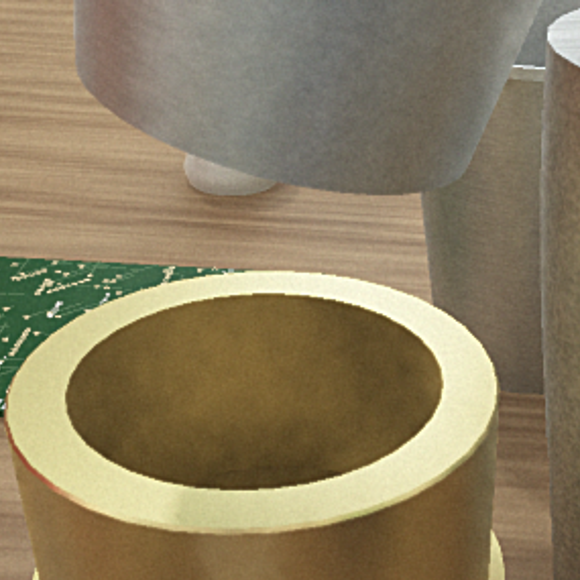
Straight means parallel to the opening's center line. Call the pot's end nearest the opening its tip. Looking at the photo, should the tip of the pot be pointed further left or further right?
It should be pointed further right.
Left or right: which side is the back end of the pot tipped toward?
Right
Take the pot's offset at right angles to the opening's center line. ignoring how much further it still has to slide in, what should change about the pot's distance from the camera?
make it farther
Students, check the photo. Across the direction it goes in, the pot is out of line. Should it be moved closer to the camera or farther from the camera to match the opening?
Farther
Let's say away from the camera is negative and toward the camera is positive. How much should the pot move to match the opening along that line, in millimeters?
-1.0 mm
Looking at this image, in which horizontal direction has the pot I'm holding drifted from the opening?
To the right.
